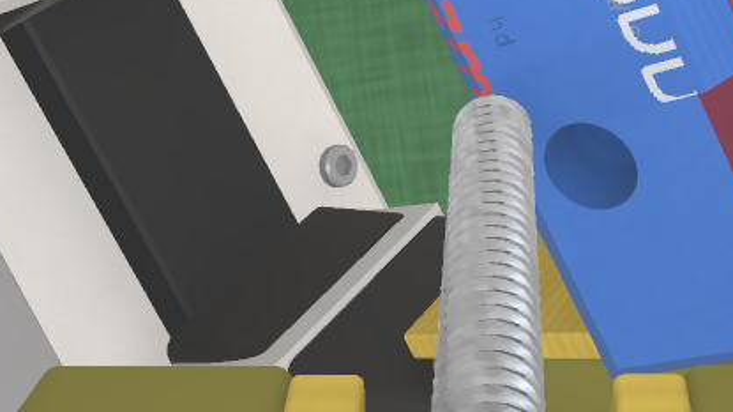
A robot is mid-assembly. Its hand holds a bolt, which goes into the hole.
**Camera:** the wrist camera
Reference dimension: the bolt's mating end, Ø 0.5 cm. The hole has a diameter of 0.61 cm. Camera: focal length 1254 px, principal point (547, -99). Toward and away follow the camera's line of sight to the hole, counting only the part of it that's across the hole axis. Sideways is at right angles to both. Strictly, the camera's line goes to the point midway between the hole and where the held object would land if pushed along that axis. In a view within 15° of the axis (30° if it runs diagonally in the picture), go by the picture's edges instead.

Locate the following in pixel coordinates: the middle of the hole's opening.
(590, 166)
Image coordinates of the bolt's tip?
(492, 128)
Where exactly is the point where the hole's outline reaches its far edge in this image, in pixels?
(567, 198)
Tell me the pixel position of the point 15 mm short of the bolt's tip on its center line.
(490, 274)
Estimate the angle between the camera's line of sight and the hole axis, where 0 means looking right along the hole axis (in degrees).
37
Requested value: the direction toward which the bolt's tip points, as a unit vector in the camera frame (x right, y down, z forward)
[-0.03, -0.32, 0.95]
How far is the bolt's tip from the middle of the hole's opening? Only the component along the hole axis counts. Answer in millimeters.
1 mm
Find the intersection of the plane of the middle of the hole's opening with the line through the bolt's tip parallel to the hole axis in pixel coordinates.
(498, 120)
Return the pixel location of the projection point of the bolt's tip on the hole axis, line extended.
(585, 175)
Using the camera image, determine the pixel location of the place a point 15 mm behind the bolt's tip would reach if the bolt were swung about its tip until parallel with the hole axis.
(379, 273)
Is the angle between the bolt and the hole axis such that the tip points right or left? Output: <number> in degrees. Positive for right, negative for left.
-18
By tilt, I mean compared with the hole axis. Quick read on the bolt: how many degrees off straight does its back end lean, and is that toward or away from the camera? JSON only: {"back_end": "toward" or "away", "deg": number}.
{"back_end": "toward", "deg": 14}
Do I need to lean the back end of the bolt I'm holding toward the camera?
No.
